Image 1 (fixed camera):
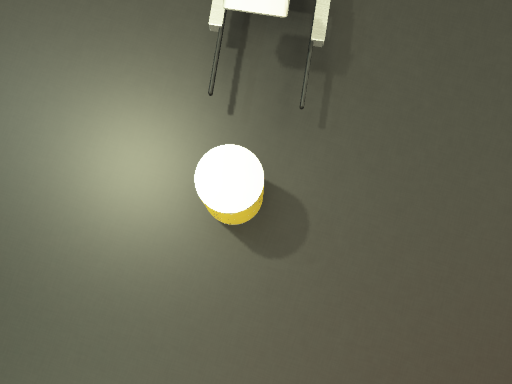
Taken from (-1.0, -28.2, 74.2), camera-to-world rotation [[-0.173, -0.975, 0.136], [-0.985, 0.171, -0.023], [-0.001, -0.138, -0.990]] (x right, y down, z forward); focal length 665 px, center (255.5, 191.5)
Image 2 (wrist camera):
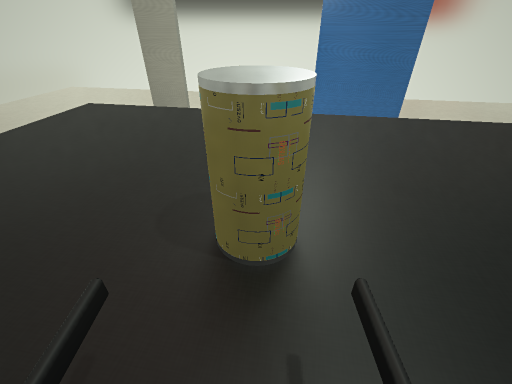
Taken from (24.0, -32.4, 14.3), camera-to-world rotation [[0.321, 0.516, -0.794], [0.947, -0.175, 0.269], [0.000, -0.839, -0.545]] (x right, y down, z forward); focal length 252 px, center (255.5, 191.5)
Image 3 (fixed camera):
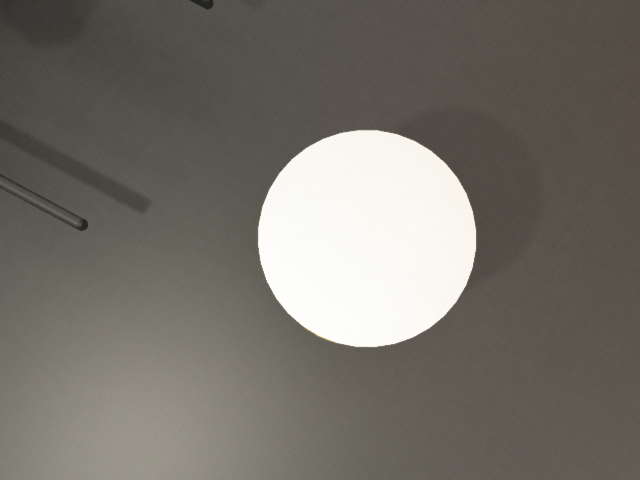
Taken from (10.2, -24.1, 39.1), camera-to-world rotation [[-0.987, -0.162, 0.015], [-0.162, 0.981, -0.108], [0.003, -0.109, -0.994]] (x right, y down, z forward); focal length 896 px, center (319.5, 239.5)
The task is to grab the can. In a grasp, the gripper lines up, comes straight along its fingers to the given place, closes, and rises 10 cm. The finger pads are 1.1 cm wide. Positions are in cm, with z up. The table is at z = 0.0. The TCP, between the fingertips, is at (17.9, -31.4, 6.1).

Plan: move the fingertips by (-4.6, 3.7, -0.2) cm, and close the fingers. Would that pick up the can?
No.
